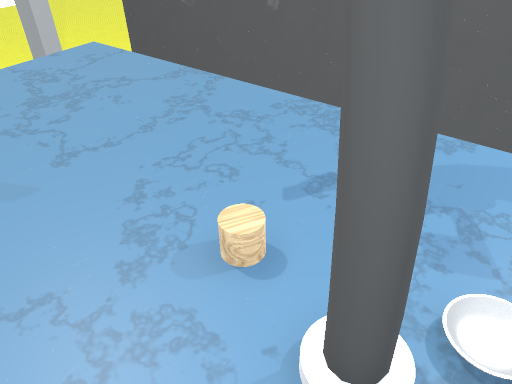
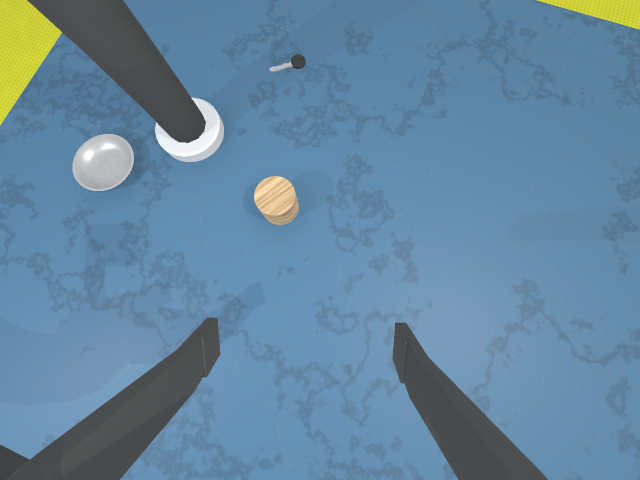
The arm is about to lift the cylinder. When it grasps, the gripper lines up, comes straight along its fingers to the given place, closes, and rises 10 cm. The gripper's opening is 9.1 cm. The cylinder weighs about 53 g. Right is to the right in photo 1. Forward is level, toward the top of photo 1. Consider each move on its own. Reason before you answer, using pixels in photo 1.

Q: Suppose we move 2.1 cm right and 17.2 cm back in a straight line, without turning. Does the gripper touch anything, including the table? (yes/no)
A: Path of the gripper's tip: [228, 5] to [245, 57]
Height above the table: 21.9 cm to 21.9 cm
Nothing is in the way.
Answer: no

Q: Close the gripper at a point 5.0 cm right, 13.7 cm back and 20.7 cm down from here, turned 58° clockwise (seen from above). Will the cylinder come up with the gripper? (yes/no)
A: Open fingertips: [266, 209] and [292, 262]
Their height above the table: 1.2 cm
Way in: clear.
Between the pads: nothing. They close 0.7 cm to the side of it.
Answer: no
